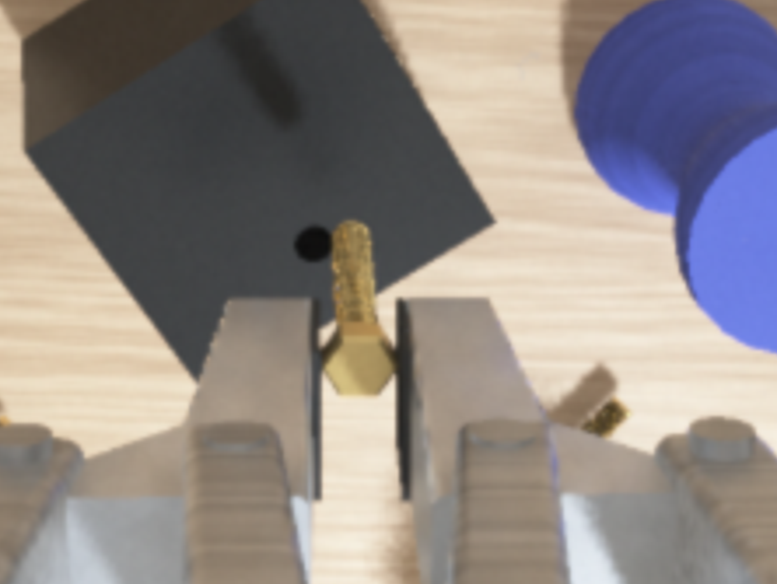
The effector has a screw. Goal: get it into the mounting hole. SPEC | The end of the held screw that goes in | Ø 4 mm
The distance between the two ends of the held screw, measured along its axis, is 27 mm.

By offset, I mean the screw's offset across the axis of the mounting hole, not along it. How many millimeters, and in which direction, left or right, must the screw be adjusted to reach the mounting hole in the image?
3.8 mm, left

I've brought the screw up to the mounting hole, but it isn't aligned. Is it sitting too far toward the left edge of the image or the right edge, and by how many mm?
The right edge, 3.8 mm

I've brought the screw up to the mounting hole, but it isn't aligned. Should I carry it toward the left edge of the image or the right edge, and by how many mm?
The left edge, 3.8 mm

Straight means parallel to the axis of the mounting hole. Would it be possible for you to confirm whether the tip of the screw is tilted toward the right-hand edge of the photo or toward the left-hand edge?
It is tilted toward the right-hand edge.

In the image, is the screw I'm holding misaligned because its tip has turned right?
Yes

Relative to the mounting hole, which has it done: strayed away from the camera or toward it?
toward

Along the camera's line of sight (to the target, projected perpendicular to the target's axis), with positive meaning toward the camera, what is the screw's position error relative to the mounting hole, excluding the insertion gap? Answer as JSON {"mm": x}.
{"mm": 3.6}

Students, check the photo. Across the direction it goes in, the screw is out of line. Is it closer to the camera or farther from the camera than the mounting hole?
Closer
